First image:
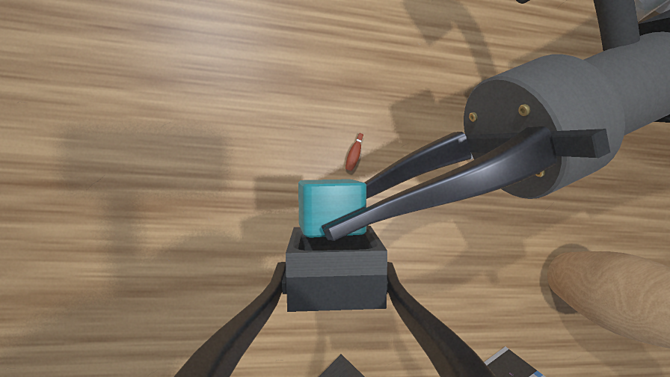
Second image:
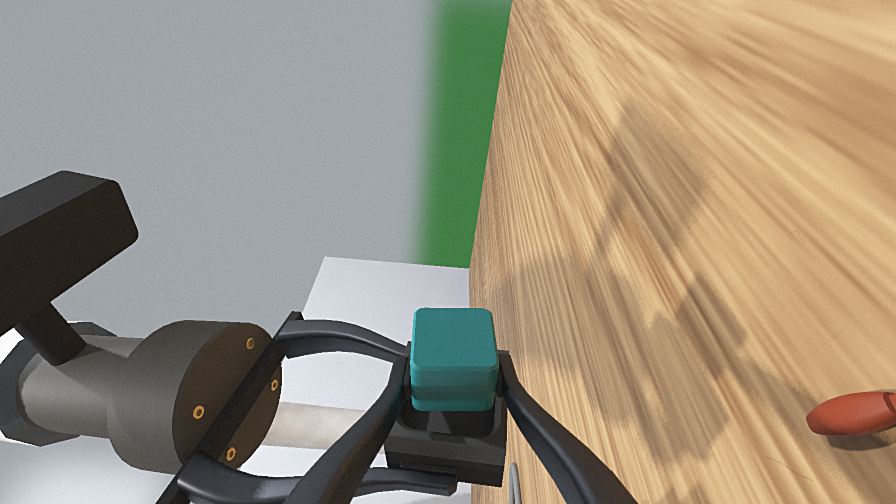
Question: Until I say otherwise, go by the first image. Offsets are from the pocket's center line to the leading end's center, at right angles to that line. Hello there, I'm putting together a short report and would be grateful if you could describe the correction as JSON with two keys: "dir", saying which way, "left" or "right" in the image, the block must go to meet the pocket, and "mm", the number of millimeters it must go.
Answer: {"dir": "right", "mm": 1.6}
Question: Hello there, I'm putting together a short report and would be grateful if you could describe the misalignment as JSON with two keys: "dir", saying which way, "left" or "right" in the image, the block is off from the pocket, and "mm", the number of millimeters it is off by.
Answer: {"dir": "left", "mm": 1.6}
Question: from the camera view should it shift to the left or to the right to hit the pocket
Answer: to the right
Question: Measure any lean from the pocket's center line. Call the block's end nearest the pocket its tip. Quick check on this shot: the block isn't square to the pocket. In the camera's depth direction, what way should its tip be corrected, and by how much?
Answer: Away from the camera, 2°
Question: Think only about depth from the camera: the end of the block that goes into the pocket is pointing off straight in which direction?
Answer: Toward the camera
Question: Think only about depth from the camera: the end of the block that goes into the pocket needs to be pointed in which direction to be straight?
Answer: Away from the camera
